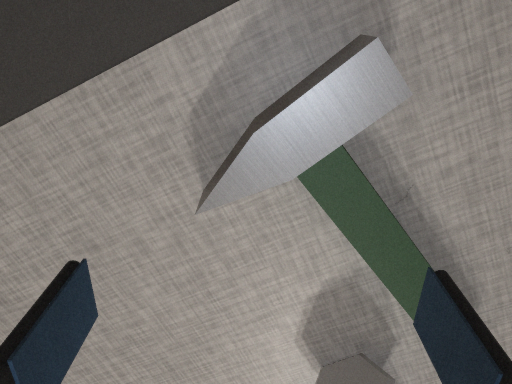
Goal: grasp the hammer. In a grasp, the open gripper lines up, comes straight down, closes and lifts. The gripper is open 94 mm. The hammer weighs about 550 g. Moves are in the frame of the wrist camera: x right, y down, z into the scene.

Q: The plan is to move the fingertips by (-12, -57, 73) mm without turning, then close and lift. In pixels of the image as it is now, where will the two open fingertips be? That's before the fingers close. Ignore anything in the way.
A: (133, 132) and (327, 136)

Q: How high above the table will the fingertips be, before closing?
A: 7 mm

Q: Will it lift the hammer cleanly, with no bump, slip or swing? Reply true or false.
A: false

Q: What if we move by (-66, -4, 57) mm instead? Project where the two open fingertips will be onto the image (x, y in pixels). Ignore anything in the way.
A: (0, 246) and (212, 251)
